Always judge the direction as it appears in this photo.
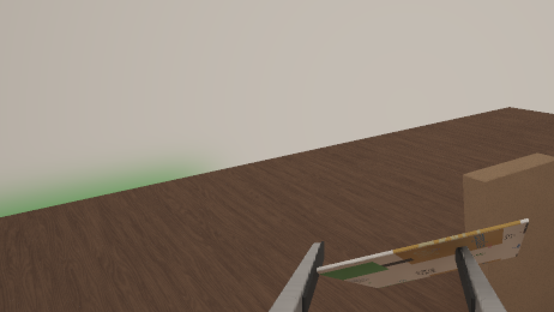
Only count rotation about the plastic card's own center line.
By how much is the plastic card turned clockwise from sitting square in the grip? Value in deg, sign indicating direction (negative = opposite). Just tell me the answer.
-12
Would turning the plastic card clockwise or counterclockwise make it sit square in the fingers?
Clockwise
